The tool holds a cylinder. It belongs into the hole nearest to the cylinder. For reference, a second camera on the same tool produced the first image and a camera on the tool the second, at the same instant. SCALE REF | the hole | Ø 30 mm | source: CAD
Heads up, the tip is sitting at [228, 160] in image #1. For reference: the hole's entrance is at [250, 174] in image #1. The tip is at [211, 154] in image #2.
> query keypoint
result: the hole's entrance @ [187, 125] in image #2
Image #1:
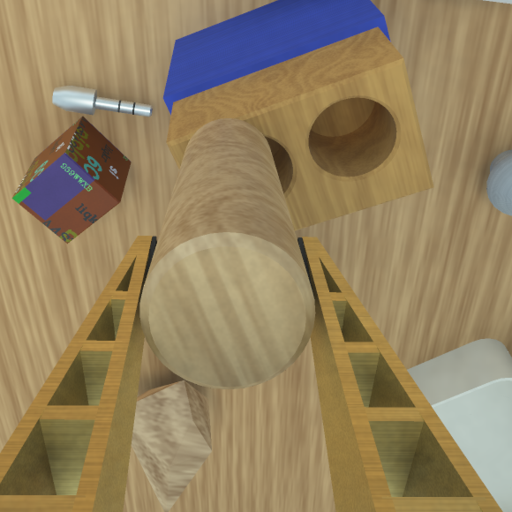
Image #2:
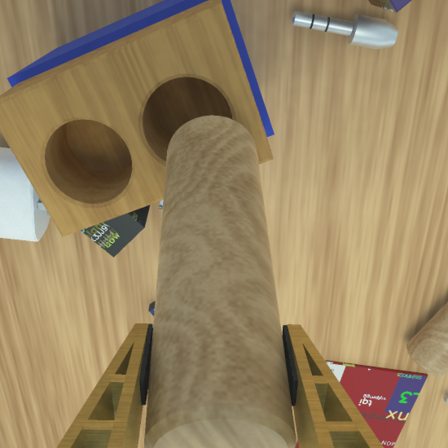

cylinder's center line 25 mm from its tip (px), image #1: [228, 181]
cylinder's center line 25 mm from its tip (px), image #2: [213, 199]
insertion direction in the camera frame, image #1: [0.00, -0.52, 0.86]
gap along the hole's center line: 5 mm
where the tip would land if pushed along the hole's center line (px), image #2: [211, 149]
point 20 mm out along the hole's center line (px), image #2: [185, 143]
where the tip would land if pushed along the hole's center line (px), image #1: [227, 154]
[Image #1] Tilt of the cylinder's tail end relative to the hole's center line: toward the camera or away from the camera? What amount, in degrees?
toward, 14°
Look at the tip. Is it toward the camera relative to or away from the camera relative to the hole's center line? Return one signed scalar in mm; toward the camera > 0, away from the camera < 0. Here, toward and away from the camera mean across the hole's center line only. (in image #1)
9
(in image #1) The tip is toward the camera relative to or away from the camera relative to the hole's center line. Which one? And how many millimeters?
toward, 9 mm
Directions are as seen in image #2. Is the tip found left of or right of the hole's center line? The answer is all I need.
right
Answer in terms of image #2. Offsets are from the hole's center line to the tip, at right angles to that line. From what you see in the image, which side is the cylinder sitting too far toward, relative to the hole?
The right
